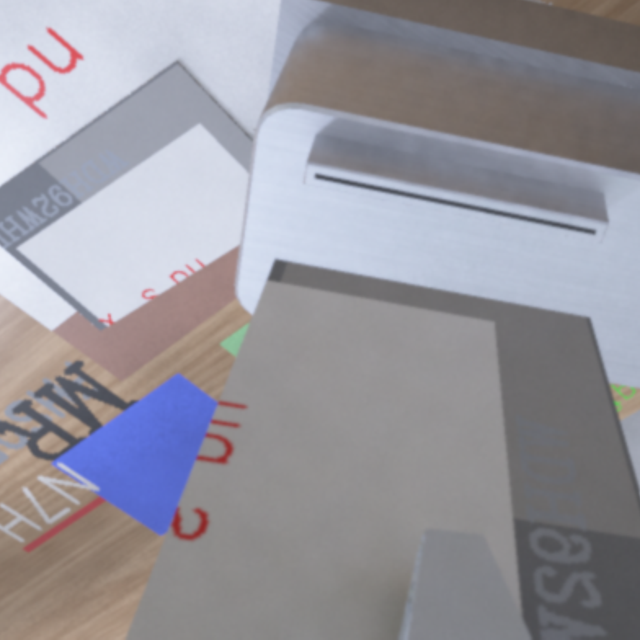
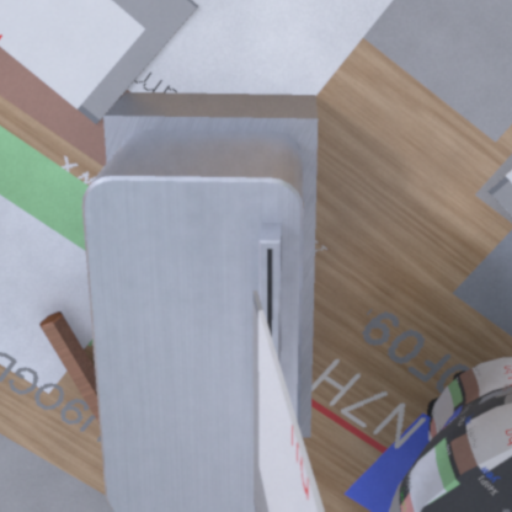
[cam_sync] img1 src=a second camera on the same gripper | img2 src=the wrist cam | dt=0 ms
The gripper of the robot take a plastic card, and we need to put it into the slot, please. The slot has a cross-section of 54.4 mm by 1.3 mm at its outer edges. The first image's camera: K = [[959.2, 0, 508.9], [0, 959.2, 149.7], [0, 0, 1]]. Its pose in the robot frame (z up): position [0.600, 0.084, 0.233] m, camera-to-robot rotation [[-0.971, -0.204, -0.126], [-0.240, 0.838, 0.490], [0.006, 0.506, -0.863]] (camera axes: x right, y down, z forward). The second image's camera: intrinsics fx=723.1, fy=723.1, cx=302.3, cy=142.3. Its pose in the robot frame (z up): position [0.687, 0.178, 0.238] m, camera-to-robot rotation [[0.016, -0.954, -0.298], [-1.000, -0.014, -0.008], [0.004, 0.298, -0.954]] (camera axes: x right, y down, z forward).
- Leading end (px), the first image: [435, 290]
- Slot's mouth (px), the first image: [457, 204]
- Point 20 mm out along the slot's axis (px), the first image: [453, 269]
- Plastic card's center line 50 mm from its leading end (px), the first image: [430, 484]
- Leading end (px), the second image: [255, 401]
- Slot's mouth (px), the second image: [269, 348]
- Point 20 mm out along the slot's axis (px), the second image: [266, 400]
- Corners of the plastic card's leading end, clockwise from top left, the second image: [252, 296], [256, 295], [257, 496], [253, 497]
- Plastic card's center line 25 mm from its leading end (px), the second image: [275, 487]
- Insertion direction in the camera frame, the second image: [0.00, -0.30, 0.95]
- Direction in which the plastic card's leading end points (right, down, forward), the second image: [-0.21, -0.30, 0.93]
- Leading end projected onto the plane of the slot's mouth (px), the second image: [260, 340]
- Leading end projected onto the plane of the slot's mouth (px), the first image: [443, 211]
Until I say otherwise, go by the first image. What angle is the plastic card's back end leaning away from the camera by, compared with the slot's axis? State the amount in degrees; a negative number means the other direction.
-12
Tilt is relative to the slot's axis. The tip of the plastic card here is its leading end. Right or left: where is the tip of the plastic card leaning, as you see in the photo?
left
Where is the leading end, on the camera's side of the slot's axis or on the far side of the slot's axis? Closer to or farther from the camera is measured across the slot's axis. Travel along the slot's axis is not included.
Far side
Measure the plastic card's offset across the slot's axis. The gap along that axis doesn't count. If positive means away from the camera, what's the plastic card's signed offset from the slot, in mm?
+1.8 mm
